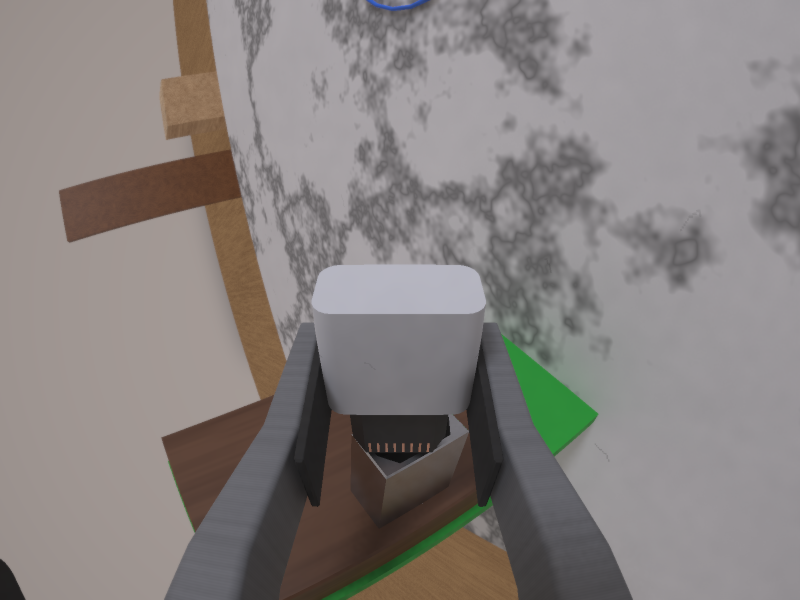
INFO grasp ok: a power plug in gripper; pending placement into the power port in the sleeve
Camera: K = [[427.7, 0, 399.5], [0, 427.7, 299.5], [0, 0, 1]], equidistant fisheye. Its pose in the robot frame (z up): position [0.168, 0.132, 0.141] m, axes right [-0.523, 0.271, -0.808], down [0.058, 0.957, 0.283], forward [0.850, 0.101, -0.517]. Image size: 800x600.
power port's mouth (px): (411, 432)
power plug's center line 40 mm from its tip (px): (398, 291)
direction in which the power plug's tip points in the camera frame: [0.00, 0.79, 0.61]
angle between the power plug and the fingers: 90°
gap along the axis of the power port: 2.8 mm
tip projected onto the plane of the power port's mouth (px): (397, 440)
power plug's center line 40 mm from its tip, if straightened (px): (421, 289)
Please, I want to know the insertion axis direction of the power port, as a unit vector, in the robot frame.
[0.60, 0.80, 0.00]
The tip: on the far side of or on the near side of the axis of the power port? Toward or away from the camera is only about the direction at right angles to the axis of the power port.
near side
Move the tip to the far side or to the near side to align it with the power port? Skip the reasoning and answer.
far side
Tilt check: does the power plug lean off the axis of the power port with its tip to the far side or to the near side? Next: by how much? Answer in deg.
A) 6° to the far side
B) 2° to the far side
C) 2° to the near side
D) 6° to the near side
B
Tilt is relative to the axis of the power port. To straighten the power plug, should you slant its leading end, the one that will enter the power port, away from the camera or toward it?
toward
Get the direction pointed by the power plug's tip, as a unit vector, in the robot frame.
[0.56, 0.82, -0.09]
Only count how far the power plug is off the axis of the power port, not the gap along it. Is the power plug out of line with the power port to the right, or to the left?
left
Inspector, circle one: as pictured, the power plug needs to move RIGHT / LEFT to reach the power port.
Right
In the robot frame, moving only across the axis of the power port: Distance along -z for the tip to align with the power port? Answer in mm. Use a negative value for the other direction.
4.1
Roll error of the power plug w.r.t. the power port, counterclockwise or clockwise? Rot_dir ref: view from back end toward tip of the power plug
clockwise
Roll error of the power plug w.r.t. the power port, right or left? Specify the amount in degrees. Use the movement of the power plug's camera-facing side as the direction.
left, 36°
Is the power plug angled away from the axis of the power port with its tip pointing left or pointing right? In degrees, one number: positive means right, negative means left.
5
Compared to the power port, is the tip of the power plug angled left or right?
Right.
